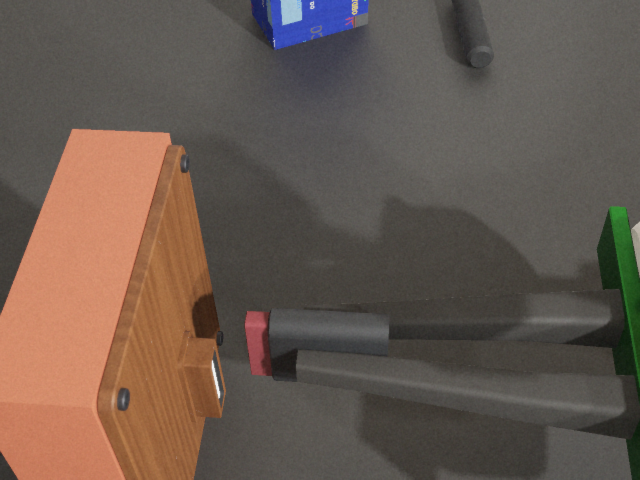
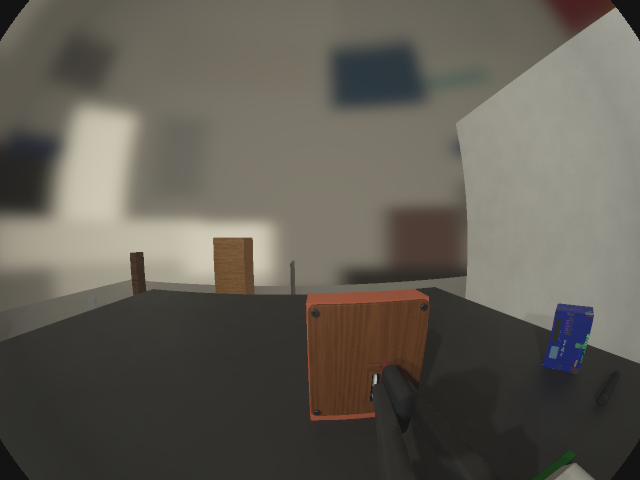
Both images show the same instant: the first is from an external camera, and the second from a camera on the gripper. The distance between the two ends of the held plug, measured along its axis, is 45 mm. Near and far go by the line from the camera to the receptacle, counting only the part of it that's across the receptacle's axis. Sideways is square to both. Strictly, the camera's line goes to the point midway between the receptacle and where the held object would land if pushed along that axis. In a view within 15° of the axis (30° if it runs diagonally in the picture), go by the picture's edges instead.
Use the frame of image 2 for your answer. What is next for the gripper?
Roll the held plug 2° counterclockwise, as seen from its tail end. Move the held plug 9.6 mm left and 15.7 mm away from the camera. Then guide it straight in.
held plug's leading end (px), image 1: (249, 343)
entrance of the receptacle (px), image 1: (218, 379)
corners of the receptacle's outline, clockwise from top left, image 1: (214, 347), (224, 392), (221, 409), (211, 364)
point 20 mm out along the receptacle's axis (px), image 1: (277, 383)
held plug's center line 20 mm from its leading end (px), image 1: (310, 347)
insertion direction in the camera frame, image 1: [-1.00, -0.05, 0.08]
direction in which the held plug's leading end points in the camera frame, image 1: [-1.00, -0.05, 0.08]
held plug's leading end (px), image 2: (384, 377)
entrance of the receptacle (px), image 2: (375, 388)
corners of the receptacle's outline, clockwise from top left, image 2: (372, 374), (380, 373), (377, 400), (369, 401)
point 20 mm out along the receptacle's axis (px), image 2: (380, 403)
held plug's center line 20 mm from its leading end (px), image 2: (392, 393)
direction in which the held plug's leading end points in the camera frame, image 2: [0.00, -0.01, 1.00]
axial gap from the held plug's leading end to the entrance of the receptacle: 11.8 mm
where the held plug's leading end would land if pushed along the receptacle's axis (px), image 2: (380, 369)
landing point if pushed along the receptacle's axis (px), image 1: (213, 341)
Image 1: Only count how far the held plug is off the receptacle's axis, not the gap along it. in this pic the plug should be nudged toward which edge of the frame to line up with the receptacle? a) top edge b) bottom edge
b
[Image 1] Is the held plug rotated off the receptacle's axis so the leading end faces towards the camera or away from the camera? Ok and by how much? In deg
0°
